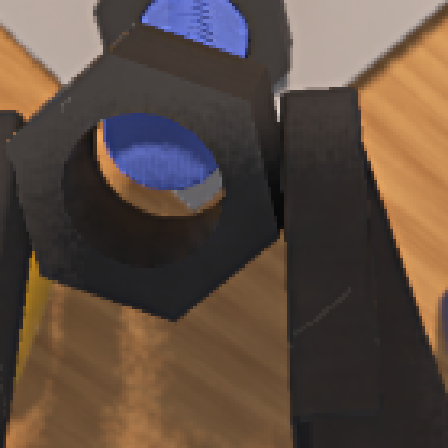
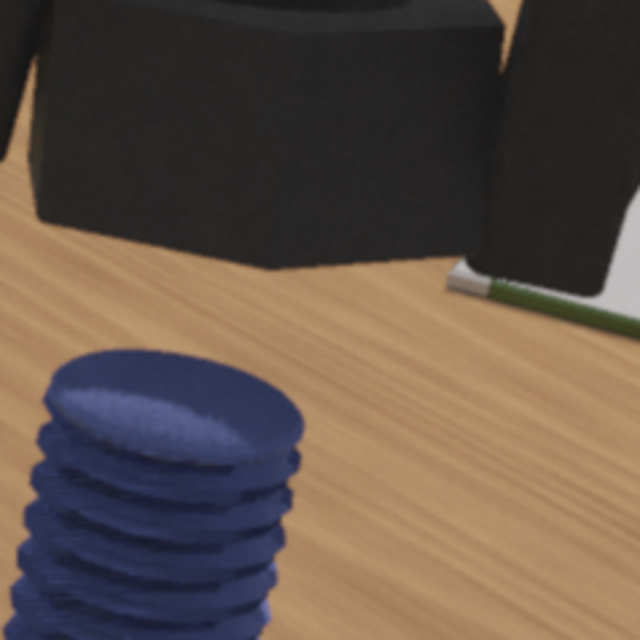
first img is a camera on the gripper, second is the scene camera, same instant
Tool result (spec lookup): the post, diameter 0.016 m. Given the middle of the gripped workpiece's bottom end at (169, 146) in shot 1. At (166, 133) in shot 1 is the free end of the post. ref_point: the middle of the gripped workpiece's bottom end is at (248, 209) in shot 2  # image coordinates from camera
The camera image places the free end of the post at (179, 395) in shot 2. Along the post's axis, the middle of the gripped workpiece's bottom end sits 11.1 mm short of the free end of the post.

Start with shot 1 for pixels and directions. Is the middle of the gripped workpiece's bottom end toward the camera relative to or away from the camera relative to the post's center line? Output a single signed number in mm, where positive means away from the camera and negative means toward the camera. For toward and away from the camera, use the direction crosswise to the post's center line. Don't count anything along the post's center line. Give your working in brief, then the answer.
Shot 1: leading end at (169, 146), post at (166, 133)
Shot 2: leading end at (248, 209), post at (179, 395)
Let g be the gap along the axis, d the offset away from shot 1's camera, and s the offset to the right in shot 1
s ≈ 0.7 mm
In shot 1 it looks 1.3 mm out along the axis: 0.41 g + 0.91 d - 0.01 s = 1.3
In shot 2 it looks 11.5 mm out along the axis: 0.93 g - 0.33 d - 0.13 s = 11.5
Solving: g = 11.2 mm, d = -3.6 mm
So: -3.6
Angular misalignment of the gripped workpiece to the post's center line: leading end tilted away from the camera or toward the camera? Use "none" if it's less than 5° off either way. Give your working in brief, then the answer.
Leading end at (169, 146)
10 mm back along its center line: (150, 178)
If it were straight, that would be at (159, 185)
The difference has a component of 4.6 px toward the camera
At about 8.69 px/mm, that's 4.6 / 8.69 = 0.5 mm
Its tail end leans asin(0.5 / 10) = 3° that way, so its leading end points away from the camera
So: none
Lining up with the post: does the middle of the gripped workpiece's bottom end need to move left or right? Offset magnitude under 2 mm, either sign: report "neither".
neither
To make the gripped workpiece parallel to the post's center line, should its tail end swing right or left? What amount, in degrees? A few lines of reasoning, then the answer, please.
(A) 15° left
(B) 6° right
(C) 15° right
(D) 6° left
Leading end at (169, 146)
10 mm back along its center line: (150, 178)
If it were straight, that would be at (159, 185)
The difference has a component of 10.6 px left
At about 9.64 px/mm, that's 10.6 / 9.64 = 1.1 mm
Its tail end leans asin(1.1 / 10) = 6° that way, so its leading end points right
So: B
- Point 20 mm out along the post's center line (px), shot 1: (145, 209)
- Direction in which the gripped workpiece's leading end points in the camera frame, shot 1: [0.06, -0.23, 0.97]
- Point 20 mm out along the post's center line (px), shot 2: (238, 75)
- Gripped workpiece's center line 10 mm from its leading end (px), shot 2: (265, 43)
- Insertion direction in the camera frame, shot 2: [-0.18, 0.91, 0.37]
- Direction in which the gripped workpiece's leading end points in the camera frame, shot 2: [-0.10, 0.95, 0.29]
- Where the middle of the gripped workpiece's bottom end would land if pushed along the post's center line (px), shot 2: (215, 383)
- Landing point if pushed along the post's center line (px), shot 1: (180, 108)
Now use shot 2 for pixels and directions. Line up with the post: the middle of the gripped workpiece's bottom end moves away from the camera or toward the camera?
Toward
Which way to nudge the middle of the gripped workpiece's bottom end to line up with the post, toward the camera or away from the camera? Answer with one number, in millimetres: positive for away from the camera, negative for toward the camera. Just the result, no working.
-3.1
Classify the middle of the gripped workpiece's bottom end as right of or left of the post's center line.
Right
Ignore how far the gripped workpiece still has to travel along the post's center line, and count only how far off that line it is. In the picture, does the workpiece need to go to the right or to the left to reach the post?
It needs to go to the left.
